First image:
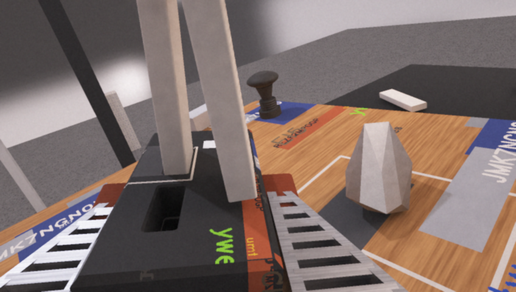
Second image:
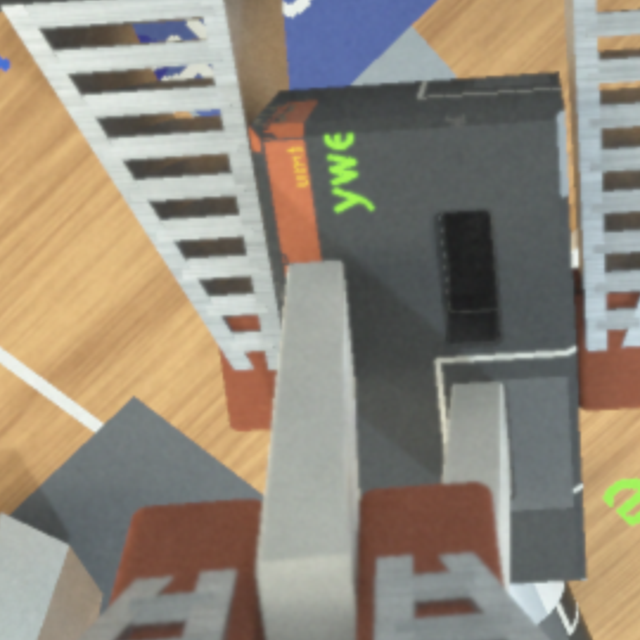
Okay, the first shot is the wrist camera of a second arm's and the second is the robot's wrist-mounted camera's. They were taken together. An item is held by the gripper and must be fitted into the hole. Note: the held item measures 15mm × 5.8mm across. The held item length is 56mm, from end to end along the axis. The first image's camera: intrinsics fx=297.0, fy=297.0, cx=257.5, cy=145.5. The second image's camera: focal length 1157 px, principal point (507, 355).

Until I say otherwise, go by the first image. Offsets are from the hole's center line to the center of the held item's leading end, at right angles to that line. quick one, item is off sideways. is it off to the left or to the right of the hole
to the right
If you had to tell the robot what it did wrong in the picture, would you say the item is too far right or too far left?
I'd say it's too far right.
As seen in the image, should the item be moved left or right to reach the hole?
Left
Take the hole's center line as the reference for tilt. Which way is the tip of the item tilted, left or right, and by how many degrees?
Right, 8.1 degrees
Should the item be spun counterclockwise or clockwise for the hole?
Counterclockwise
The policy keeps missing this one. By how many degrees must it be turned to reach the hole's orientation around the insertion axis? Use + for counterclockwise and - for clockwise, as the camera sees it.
2.1°
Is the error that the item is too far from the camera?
Yes
